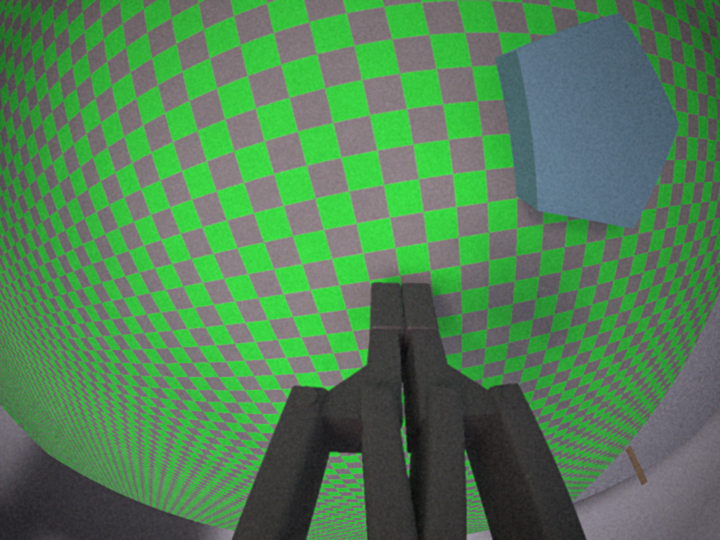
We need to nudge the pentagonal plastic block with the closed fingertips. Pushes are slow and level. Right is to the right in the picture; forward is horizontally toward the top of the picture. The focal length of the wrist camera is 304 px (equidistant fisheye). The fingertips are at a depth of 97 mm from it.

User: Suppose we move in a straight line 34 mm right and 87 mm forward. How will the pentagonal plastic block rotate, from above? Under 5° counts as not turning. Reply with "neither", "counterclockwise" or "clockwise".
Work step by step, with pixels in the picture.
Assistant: The push goes from [397, 313] to [534, 37].
In the picture, it goes mostly up.
The center of mass is at [598, 123]. Projected to the push's height, it's at [594, 122].
The push's line passes left of the center of mass.
Pushing up, left of the center of mass, turns it clockwise.
Answer: clockwise
